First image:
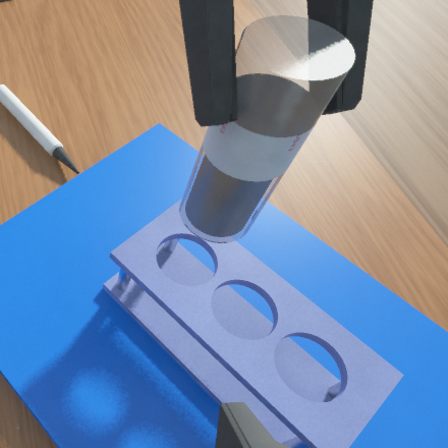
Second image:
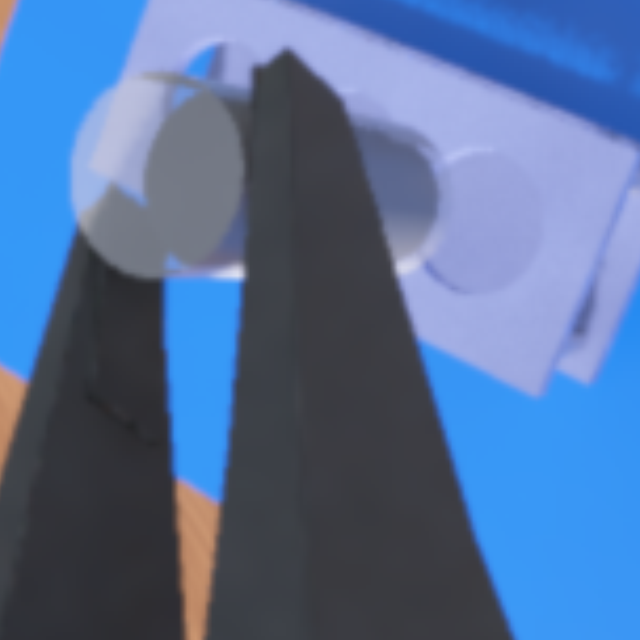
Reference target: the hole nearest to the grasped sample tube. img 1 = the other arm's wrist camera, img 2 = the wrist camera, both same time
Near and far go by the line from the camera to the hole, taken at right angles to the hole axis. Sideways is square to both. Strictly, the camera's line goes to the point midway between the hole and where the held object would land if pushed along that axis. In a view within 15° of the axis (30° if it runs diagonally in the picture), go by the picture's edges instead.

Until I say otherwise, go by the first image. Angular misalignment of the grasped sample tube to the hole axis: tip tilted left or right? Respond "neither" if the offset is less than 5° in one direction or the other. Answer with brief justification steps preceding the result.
Tip at (214, 215)
50 mm back along its center line: (283, 72)
If it were straight, that would be at (289, 73)
The difference has a component of 5.8 px left
At about 5.05 px/mm, that's 5.8 / 5.05 = 1.1 mm
Its tail end leans asin(1.1 / 50) = 1° that way, so its tip points right
Answer: neither
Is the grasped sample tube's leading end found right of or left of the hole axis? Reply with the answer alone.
Right
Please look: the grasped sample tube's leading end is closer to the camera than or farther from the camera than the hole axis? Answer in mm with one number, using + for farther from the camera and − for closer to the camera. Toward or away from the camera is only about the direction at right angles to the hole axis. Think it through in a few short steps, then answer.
The first image: tip at (214, 215), hole at (186, 258)
The second image: tip at (382, 199), hole at (475, 221)
Let g be the gap along the axis, d the offset away from the first image's camera, and s the offset to the right in the first image
s ≈ 1.4 mm
In the first image it looks 15.4 mm out along the axis: 0.57 g + 0.82 d - 0.01 s = 15.4
In the second image it looks -2.3 mm across the axis (down is positive): 1.0 d - 0.02 s = -2.3
Solving: g = 30.3 mm, d = -2.3 mm
Answer: -2.3
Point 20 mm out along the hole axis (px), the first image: (202, 227)
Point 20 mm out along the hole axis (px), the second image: (421, 218)
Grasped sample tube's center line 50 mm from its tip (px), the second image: (185, 177)
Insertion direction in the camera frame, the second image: [0.54, 0.06, 0.84]
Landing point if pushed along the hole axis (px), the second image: (468, 206)
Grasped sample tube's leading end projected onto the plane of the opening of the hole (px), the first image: (187, 265)
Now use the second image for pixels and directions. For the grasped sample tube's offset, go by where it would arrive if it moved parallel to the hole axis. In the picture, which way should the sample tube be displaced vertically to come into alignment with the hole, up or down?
Down
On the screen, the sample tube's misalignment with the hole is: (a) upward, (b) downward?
(a) upward
